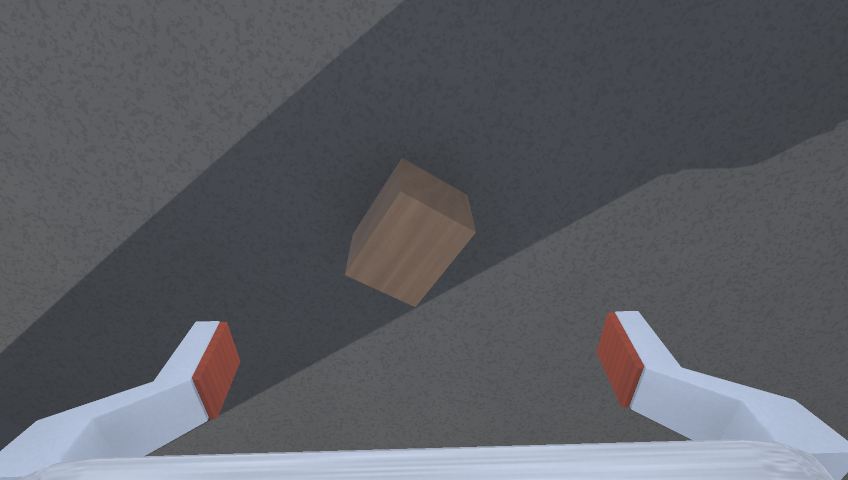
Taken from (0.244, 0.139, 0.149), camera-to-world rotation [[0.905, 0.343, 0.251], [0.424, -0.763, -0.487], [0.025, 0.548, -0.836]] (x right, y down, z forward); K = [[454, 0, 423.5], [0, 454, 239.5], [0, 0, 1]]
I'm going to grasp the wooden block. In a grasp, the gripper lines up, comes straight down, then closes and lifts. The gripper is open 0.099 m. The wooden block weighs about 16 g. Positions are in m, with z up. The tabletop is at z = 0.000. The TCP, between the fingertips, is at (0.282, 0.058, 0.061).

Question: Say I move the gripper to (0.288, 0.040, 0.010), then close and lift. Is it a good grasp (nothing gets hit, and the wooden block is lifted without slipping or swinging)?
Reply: No.
